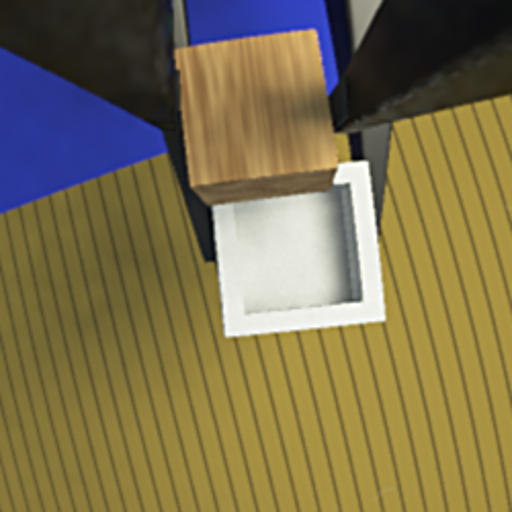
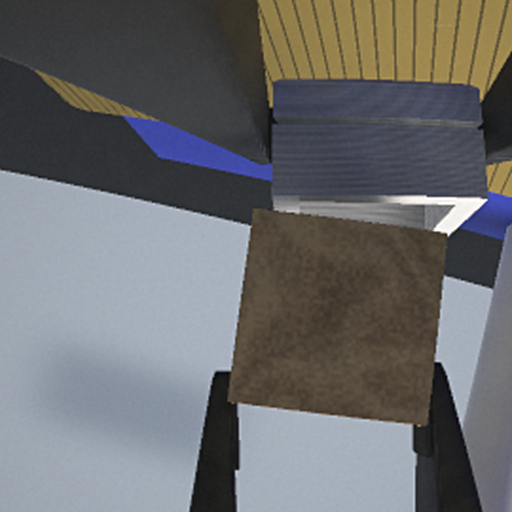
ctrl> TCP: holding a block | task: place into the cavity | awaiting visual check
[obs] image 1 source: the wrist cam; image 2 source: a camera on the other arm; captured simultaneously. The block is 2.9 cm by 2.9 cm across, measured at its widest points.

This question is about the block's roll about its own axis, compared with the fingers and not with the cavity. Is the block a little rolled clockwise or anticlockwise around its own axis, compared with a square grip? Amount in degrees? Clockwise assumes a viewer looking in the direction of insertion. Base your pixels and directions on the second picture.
7° anticlockwise
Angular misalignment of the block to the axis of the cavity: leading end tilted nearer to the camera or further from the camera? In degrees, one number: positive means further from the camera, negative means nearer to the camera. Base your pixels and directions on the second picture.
+1
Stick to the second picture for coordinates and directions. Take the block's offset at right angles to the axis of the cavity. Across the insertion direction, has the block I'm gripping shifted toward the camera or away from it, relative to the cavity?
It has shifted toward the camera.
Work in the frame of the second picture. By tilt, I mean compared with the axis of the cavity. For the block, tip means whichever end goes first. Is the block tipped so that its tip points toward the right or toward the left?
Its tip points toward the right.
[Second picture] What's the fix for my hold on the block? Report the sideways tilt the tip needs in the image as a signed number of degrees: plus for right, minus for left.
-7°
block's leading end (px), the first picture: (261, 139)
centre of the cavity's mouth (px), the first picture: (298, 247)
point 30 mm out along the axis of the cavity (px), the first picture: (318, 235)
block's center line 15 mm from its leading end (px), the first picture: (258, 122)
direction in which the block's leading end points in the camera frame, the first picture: [0.16, 0.02, 0.99]
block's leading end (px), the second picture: (345, 240)
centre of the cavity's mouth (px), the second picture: (370, 221)
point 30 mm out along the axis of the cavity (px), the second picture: (372, 361)
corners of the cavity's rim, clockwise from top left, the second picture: (299, 202), (456, 204), (425, 237), (299, 236)
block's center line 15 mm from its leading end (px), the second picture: (335, 327)
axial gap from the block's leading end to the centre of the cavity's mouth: 9.8 mm
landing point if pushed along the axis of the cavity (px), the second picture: (344, 186)
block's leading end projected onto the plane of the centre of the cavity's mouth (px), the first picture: (258, 148)
